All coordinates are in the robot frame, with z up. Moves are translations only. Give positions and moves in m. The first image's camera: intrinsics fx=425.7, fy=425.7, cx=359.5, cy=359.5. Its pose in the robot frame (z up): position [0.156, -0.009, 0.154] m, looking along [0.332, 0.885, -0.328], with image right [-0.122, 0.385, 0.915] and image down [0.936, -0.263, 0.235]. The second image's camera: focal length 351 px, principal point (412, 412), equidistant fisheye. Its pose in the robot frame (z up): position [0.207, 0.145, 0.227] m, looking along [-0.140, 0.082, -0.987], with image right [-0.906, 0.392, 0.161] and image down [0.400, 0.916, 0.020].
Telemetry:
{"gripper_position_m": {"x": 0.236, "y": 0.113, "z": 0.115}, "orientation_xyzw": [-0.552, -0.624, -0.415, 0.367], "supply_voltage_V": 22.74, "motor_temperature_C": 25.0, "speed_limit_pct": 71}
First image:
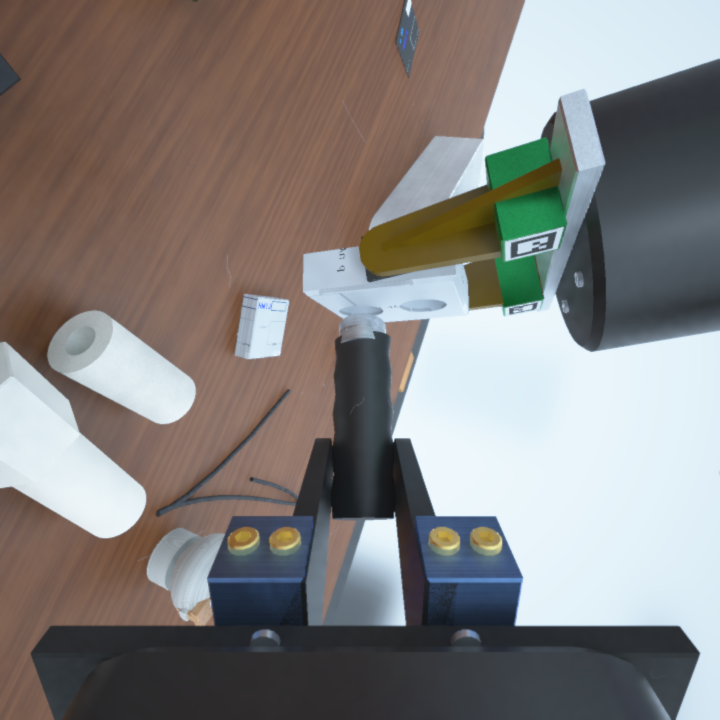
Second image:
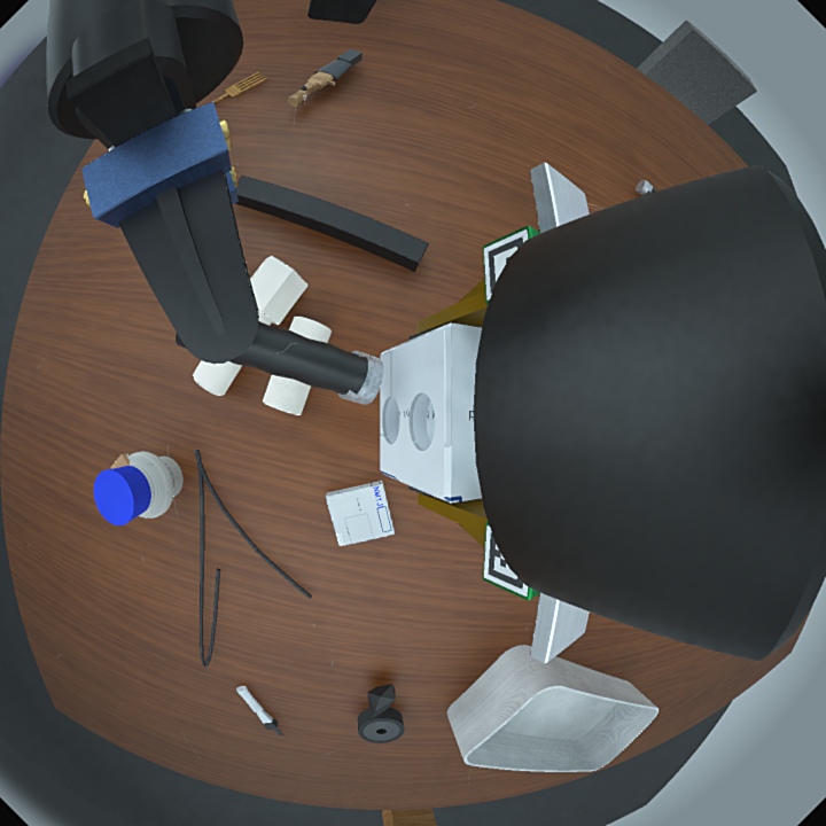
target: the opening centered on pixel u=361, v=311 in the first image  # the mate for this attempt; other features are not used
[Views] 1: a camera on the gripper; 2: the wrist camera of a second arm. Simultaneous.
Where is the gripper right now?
{"x": 0.236, "y": 0.113, "z": 0.115}
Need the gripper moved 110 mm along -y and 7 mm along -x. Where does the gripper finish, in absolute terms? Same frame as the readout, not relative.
{"x": 0.229, "y": 0.003, "z": 0.115}
